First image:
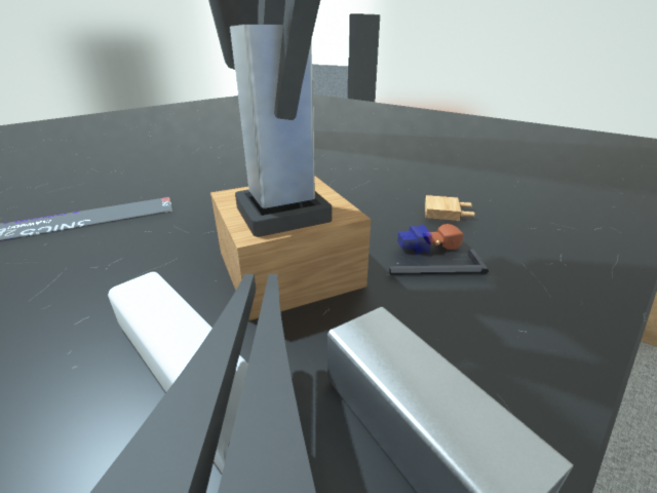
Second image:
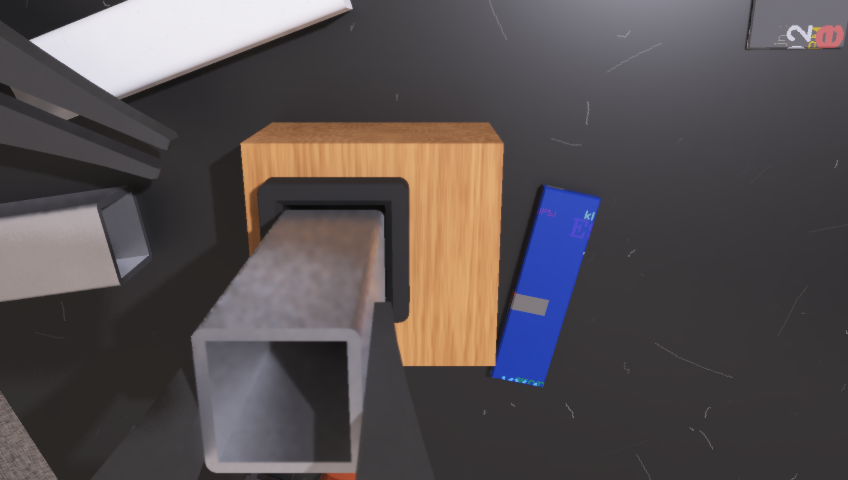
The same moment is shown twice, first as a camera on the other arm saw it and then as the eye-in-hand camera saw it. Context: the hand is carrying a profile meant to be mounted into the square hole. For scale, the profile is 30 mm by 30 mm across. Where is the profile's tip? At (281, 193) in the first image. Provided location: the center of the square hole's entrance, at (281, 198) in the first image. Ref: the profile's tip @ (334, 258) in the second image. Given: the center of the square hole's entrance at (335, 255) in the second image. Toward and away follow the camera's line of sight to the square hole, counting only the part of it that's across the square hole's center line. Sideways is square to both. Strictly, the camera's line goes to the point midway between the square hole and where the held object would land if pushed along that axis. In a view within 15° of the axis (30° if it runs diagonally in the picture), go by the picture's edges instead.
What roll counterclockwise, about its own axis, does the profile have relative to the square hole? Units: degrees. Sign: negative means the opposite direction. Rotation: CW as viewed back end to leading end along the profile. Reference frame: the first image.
0
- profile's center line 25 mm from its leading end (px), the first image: (278, 149)
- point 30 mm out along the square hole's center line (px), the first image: (277, 144)
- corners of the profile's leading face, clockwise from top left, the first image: (248, 189), (296, 181), (316, 198), (262, 208)
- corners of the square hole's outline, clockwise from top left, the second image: (281, 206), (384, 206), (386, 302), (287, 302)
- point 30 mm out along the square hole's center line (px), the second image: (321, 293)
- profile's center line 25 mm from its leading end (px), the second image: (322, 290)
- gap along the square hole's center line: 2.9 mm
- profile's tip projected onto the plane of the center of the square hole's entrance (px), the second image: (335, 255)
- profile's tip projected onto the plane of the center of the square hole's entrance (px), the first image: (281, 198)

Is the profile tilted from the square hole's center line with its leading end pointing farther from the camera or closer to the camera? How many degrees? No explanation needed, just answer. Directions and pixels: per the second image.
0°

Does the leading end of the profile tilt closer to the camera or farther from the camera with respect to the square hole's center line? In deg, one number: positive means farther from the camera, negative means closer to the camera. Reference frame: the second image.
0
